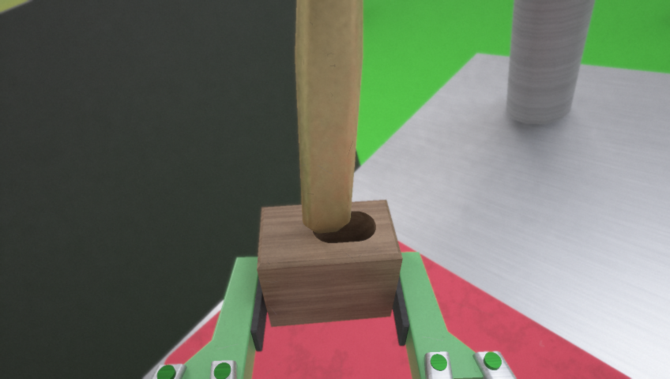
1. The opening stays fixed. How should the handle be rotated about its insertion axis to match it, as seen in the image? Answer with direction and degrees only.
clockwise 4 degrees
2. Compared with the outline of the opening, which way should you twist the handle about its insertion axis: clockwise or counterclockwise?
Twist it clockwise.
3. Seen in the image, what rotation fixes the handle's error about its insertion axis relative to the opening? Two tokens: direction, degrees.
clockwise 4
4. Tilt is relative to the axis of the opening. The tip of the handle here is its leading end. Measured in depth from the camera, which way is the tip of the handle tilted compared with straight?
Toward the camera
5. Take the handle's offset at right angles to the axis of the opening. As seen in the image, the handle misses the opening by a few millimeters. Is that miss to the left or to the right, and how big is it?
To the left, 5.7 mm
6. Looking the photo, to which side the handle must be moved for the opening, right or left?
Right
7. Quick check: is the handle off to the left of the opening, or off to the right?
It's off to the left.
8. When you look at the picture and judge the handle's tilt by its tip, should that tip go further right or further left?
The tip should go further right.
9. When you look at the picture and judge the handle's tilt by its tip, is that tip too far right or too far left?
The tip is too far left.
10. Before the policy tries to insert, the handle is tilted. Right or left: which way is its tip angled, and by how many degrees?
Left, 2 degrees
